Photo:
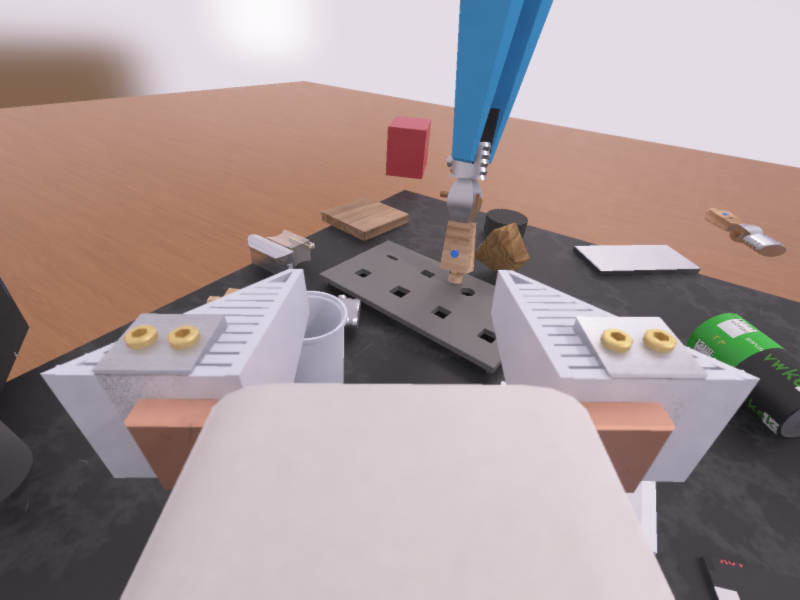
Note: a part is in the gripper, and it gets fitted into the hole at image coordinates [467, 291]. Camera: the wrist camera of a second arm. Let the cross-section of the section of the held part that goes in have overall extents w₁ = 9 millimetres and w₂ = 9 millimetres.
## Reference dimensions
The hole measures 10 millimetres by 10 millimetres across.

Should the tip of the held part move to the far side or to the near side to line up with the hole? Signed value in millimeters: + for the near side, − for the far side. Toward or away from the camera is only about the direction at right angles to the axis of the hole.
7.9
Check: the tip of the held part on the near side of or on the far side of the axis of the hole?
Far side
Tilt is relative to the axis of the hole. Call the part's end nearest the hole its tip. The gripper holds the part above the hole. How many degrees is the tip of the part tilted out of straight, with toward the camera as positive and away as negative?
+16°
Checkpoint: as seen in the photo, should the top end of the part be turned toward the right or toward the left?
right
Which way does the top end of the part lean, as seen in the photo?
Left
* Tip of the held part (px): (455, 281)
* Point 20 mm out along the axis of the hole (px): (472, 266)
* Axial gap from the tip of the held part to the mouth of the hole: 1.4 mm
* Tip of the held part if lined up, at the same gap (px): (467, 290)
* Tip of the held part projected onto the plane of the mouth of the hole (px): (454, 283)
